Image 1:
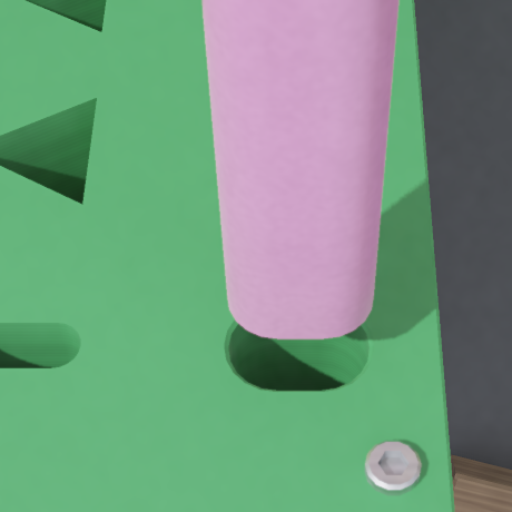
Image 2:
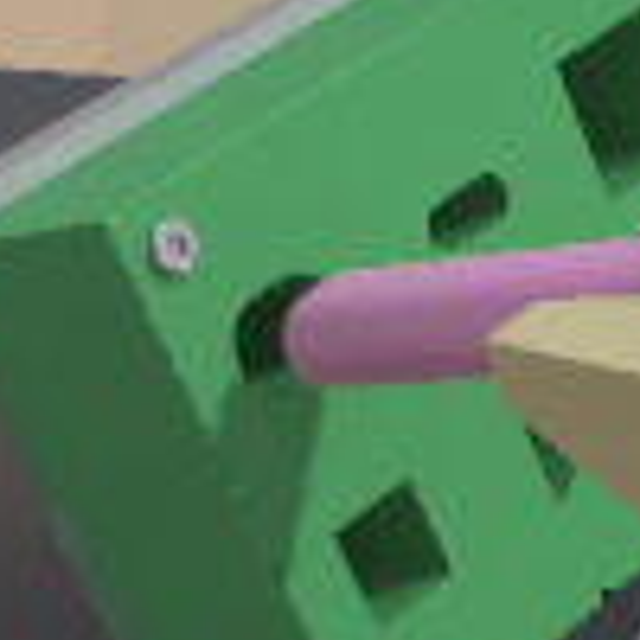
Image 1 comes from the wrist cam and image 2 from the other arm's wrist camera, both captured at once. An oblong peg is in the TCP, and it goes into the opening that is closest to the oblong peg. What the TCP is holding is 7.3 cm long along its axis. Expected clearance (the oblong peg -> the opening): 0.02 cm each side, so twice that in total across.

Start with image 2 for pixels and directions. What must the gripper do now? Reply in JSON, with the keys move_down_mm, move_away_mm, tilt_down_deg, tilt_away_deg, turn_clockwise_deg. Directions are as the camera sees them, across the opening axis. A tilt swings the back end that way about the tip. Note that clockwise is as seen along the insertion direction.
{"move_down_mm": 0.0, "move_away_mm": 0.2, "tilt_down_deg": 0, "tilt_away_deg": 0, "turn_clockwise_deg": 0}

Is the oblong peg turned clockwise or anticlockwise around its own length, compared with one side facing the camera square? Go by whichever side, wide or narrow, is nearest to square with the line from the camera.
Anticlockwise
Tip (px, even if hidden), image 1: x=300, y=298
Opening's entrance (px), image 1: x=298, y=345
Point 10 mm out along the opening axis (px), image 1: x=298, y=284
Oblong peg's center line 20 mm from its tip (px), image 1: x=300, y=149
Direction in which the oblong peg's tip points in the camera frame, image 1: [0.00, 0.56, 0.83]
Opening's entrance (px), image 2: x=289, y=334
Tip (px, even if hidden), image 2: x=334, y=330
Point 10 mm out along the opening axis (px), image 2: x=348, y=328
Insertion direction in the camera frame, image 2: [-0.67, -0.11, 0.73]
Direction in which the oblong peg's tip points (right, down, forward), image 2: [-0.67, -0.12, 0.73]
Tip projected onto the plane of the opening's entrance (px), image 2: x=288, y=334
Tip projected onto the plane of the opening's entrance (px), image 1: x=300, y=345

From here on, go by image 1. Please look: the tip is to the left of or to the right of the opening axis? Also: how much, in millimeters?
0.2 mm right

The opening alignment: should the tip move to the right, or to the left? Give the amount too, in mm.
0.2 mm left

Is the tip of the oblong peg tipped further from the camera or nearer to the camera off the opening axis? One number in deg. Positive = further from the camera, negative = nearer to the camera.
0

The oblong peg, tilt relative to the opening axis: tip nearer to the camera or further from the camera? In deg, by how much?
0 degrees
